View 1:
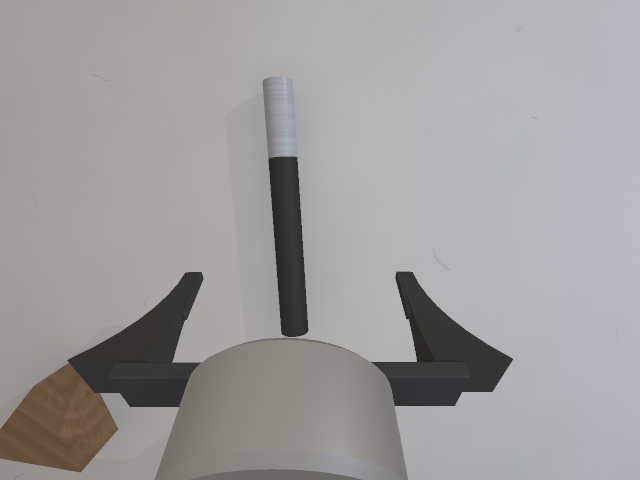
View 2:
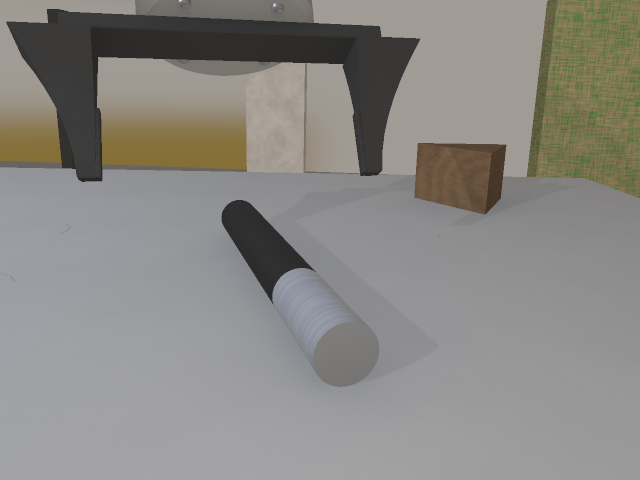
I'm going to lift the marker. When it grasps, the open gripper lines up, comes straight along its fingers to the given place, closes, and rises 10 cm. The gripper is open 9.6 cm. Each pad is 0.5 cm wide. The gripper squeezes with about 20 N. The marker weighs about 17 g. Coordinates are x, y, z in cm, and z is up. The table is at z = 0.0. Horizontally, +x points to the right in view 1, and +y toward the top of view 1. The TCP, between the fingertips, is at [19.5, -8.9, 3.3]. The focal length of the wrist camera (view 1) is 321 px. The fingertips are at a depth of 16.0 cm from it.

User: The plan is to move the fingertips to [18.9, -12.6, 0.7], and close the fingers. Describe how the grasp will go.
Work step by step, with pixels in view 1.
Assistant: Open fingertips: [211, 326] and [372, 326]
Their height above the table: 0.7 cm
Way in: clear.
The fingers overlap it by 0.9 cm from their tips.
Width at the pads: 1.5 cm
Once gripped, the pads press on it head-on.
Weight: about 17 g
Center of mass: [286, 212]
The pads can hold that.
Answer: It's held firmly, and lifts cleanly.

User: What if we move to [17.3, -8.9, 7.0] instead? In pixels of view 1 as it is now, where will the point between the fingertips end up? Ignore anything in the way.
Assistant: [236, 297]

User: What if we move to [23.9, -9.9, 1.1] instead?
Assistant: [378, 283]
